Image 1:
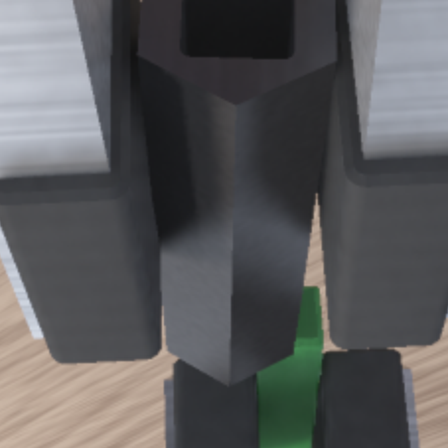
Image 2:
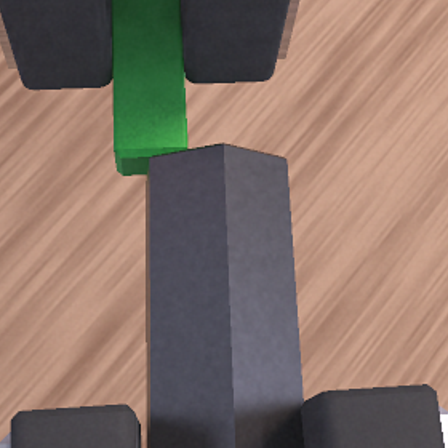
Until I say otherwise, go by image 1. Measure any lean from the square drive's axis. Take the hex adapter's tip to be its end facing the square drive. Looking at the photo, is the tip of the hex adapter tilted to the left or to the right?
To the left.
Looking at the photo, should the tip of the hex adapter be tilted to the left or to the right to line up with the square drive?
To the right.
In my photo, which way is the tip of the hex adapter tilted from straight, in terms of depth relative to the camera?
Away from the camera
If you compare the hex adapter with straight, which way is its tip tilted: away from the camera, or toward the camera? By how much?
Away from the camera, 2 degrees
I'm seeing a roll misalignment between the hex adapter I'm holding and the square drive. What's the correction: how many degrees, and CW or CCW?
4° CCW
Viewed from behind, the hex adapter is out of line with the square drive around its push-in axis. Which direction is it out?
Clockwise
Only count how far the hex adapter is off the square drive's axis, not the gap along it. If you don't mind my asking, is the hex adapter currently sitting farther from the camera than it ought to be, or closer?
closer
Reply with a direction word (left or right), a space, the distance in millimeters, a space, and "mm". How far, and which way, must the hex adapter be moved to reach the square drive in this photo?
right 5.3 mm
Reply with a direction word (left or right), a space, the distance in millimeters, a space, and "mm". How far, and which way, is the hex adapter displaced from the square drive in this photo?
left 5.3 mm
